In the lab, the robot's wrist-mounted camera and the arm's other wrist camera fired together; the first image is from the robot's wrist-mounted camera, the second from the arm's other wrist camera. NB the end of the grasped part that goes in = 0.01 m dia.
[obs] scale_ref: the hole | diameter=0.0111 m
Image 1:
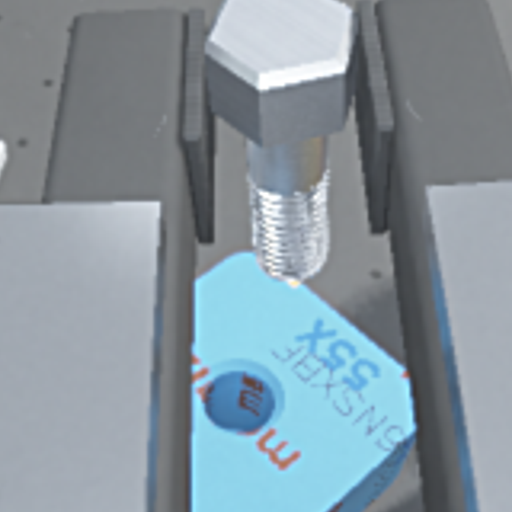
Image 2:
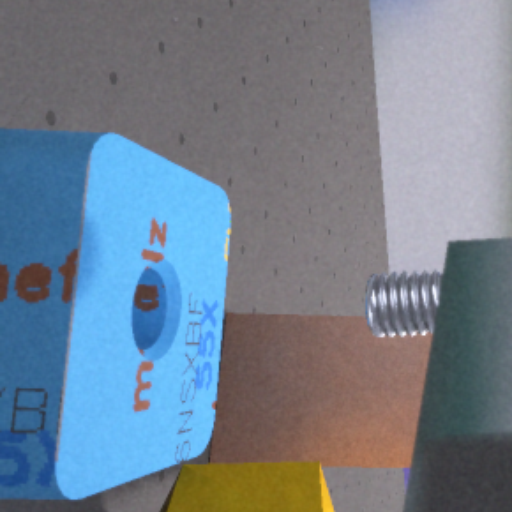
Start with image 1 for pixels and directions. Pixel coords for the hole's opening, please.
(239, 397)

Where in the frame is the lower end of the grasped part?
(290, 254)

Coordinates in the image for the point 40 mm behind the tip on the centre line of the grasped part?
(281, 29)

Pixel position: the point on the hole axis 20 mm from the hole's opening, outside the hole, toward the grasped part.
(249, 327)

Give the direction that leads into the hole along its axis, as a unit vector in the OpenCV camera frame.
[-0.07, 0.77, 0.63]

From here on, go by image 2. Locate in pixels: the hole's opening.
(158, 309)

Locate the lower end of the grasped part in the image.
(374, 305)

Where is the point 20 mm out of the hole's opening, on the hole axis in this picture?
(307, 313)

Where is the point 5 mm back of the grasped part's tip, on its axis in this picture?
(407, 303)

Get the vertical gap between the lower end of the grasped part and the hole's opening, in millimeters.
27 mm

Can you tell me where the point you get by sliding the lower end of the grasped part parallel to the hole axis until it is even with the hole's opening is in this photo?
(187, 300)

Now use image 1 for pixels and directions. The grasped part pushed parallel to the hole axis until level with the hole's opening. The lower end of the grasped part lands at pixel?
(271, 358)

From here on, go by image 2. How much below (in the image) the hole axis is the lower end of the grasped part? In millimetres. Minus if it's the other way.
-1

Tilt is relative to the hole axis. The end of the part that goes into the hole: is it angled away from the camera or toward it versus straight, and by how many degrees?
Away from the camera, 6°

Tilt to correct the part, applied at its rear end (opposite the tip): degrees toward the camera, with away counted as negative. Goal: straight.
-6°

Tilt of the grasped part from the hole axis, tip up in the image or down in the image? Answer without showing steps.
down

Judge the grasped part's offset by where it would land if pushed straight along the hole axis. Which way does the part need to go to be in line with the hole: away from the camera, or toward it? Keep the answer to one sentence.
It needs to go toward the camera.

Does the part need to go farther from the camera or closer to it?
Closer to the camera, by 9 mm.

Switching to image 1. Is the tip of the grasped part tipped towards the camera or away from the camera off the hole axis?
away
